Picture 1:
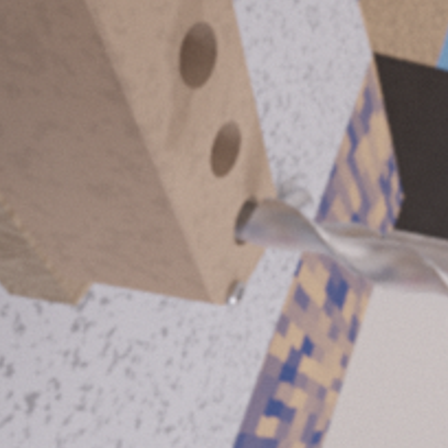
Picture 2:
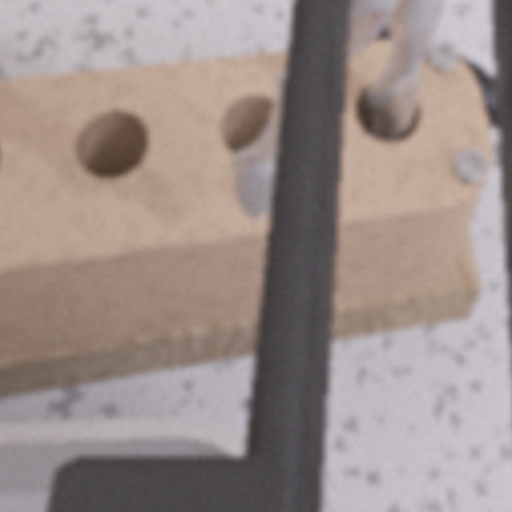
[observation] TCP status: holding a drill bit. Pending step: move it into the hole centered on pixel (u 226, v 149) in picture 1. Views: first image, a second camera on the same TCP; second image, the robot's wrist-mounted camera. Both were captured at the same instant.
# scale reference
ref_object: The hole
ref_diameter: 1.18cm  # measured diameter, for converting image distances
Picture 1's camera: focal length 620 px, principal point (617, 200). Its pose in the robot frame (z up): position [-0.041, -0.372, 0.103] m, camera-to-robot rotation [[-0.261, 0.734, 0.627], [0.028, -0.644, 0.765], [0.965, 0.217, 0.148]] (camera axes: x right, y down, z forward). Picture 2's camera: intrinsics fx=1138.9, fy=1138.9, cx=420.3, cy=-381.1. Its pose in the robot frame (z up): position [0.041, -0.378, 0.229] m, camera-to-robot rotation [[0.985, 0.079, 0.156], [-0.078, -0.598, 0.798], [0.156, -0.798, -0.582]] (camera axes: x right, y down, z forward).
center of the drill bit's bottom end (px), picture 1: (254, 217)
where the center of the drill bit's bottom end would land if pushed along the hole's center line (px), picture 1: (174, 201)
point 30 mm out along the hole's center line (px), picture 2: (268, 22)
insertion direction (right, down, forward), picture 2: [-0.16, 0.80, 0.58]
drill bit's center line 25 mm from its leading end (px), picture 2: (296, 105)
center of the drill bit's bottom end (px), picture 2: (247, 190)
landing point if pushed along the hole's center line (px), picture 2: (241, 233)
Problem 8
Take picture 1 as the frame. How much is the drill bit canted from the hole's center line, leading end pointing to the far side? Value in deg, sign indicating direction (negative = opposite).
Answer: -7
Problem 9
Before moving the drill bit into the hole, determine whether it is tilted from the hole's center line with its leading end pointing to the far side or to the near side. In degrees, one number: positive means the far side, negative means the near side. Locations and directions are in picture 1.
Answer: -7
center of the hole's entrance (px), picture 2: (254, 126)
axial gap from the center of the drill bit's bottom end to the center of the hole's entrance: 13.4 mm
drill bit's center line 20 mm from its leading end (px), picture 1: (364, 256)
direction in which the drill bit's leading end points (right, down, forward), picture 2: [-0.35, 0.75, 0.56]
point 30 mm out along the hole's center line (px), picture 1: (379, 182)
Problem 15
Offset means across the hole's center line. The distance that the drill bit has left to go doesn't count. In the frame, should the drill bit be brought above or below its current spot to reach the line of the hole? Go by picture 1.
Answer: Above
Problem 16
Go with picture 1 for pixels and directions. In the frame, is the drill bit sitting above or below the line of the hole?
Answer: Below
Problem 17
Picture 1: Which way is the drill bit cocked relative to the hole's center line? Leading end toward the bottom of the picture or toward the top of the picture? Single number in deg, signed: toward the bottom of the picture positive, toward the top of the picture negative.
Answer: -9
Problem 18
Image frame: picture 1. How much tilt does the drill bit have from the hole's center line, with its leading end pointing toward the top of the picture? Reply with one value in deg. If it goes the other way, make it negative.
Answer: 9
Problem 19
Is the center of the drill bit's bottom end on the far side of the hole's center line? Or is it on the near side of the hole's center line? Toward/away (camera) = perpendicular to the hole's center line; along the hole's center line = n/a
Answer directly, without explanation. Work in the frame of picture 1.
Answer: near side
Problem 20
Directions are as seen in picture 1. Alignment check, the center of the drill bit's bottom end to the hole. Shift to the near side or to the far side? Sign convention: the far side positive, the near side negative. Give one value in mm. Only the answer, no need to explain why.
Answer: 13.5
